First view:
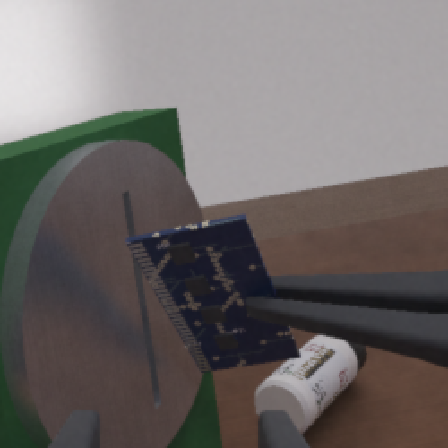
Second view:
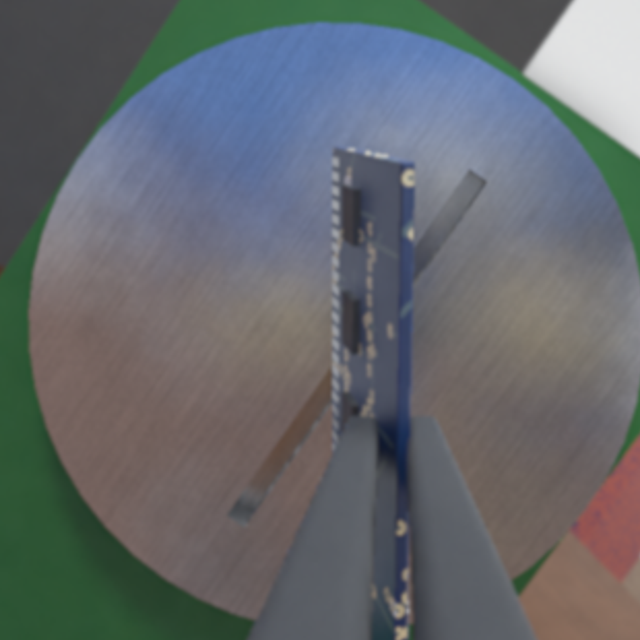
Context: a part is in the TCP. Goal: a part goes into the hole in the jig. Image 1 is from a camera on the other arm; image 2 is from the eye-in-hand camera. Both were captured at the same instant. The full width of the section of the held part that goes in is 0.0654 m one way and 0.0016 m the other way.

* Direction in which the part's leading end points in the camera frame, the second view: [-0.29, -0.16, 0.94]
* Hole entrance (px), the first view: x=142, y=303
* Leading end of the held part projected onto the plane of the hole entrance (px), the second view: x=342, y=357
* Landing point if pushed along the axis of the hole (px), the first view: x=141, y=310
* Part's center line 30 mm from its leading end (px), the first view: x=268, y=294
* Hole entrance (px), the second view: x=354, y=352
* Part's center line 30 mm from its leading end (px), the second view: x=398, y=448
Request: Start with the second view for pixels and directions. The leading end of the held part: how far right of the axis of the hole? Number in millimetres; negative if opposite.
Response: -1.9
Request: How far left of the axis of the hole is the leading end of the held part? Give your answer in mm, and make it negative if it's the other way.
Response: 1.9
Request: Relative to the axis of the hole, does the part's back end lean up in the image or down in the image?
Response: Down
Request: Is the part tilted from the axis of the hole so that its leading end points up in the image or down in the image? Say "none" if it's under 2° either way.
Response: Up
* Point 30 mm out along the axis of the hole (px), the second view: x=336, y=403
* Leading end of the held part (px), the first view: x=166, y=311
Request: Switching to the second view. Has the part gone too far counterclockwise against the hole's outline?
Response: Yes
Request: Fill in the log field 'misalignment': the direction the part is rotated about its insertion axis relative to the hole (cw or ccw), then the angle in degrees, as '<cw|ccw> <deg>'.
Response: ccw 34.7
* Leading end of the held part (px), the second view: x=337, y=370
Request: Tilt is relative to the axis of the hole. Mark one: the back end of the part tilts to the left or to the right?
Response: right
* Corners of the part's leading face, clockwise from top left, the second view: x=332, y=155, x=343, y=155, x=341, y=568, x=331, y=569
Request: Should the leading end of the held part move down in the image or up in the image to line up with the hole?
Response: Up
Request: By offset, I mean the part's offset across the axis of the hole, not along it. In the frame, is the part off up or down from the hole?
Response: down
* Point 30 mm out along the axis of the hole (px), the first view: x=233, y=309
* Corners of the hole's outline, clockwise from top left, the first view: x=122, y=193, x=128, y=190, x=161, y=403, x=155, y=409
